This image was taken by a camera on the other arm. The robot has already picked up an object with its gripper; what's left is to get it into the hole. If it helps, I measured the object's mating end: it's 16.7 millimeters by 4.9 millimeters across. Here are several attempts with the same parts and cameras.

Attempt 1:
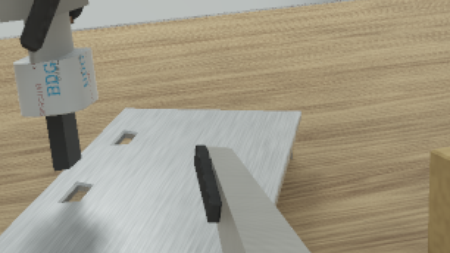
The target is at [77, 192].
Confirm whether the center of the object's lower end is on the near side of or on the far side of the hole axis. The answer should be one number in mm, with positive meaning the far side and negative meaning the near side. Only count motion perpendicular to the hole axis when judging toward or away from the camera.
0.9
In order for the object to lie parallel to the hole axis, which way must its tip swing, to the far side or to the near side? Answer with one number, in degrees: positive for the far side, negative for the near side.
5
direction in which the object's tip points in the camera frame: [0.14, 0.98, 0.15]

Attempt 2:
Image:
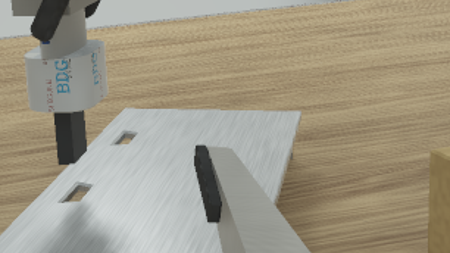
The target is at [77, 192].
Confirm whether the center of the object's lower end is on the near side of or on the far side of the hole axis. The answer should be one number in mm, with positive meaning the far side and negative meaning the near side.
0.0
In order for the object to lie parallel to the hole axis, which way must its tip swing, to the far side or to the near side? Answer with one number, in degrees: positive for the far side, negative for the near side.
0
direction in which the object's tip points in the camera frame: [0.07, 0.97, 0.24]

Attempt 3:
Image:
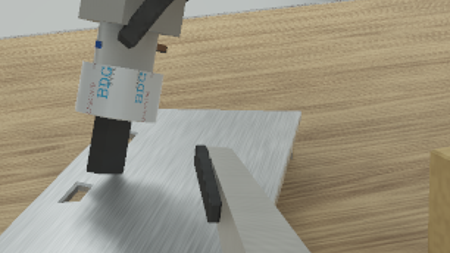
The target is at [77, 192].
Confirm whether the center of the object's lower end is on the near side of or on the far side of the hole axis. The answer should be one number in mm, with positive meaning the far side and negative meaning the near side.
9.4
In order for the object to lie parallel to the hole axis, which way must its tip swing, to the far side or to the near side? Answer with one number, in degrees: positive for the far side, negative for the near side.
13
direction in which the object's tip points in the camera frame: [-0.16, 0.99, 0.02]

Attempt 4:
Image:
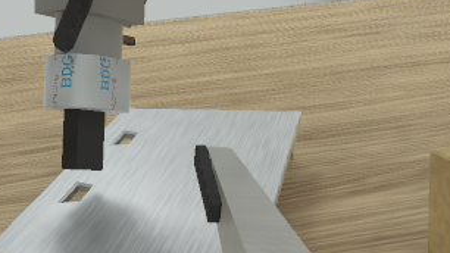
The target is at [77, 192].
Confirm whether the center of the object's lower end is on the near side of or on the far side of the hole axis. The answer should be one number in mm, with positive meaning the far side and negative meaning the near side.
-1.0
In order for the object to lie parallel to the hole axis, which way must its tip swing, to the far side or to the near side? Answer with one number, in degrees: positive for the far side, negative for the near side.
19
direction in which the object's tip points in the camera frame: [-0.04, 0.99, -0.09]

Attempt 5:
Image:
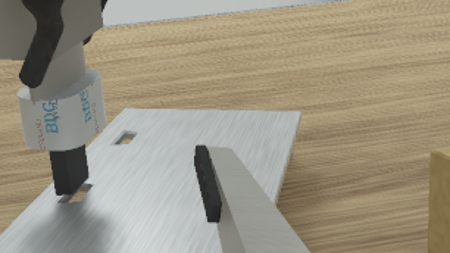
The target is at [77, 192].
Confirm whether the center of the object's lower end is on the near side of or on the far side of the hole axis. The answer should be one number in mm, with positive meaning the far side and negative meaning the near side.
2.0
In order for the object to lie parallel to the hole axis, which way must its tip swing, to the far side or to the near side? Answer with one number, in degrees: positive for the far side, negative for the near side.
-5
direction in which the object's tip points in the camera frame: [0.12, 0.93, 0.34]

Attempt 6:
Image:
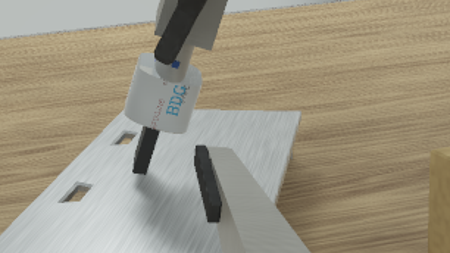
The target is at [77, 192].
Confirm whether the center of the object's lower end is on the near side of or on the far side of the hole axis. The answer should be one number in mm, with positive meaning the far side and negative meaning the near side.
13.2
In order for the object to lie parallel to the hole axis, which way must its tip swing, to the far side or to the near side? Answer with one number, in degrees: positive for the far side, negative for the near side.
-4
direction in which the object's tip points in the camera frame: [-0.26, 0.92, 0.30]

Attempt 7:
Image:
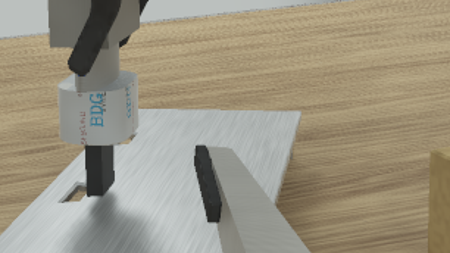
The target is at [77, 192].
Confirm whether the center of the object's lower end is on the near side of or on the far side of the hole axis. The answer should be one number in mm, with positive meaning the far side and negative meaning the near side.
-4.8
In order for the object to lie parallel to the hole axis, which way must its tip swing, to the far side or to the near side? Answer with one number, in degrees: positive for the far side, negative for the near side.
0
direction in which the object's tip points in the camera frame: [0.03, 0.97, 0.24]

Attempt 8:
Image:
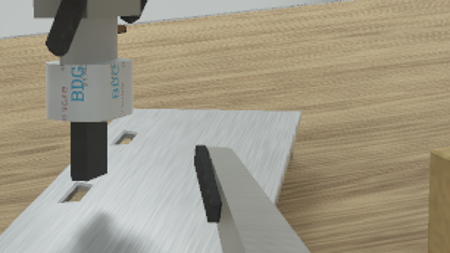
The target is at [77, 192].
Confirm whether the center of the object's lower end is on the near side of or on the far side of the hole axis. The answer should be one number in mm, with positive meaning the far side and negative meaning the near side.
-13.2
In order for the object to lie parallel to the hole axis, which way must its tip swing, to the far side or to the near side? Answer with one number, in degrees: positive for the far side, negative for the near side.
8
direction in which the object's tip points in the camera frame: [0.01, 0.99, 0.11]
